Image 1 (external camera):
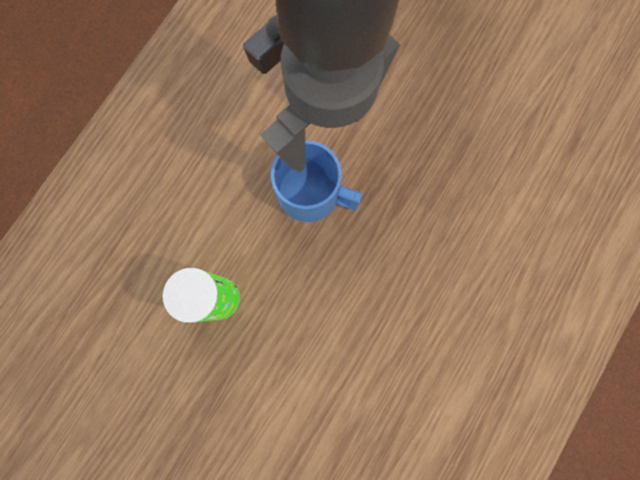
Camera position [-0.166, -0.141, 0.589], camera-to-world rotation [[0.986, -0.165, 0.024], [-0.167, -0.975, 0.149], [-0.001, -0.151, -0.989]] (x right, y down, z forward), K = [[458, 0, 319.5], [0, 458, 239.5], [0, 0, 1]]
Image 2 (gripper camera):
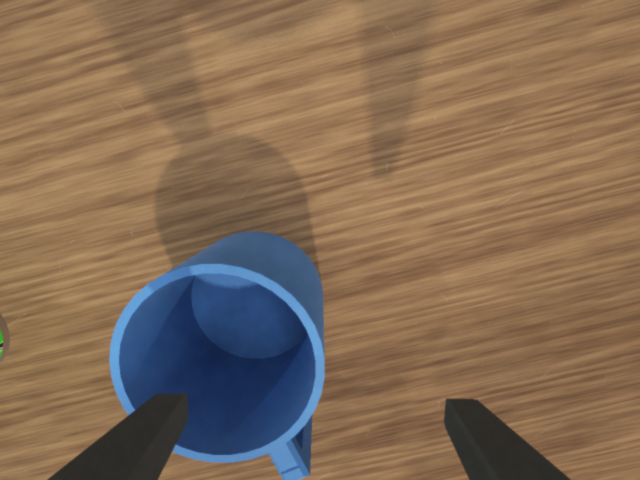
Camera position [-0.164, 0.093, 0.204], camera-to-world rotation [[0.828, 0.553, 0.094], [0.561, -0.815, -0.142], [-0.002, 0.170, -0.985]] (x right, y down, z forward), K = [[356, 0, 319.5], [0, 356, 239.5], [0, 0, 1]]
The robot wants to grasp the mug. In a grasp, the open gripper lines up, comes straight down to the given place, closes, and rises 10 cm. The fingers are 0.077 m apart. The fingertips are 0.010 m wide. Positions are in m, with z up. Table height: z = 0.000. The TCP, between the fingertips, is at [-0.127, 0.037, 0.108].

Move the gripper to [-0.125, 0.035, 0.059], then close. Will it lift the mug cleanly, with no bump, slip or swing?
Yes.

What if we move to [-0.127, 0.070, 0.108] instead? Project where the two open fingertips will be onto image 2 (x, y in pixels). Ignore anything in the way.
[246, 319] and [515, 324]

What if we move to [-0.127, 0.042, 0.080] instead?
[222, 348] and [427, 351]

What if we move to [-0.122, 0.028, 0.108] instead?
[188, 434] and [441, 439]

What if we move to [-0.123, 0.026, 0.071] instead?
[216, 372] and [406, 376]
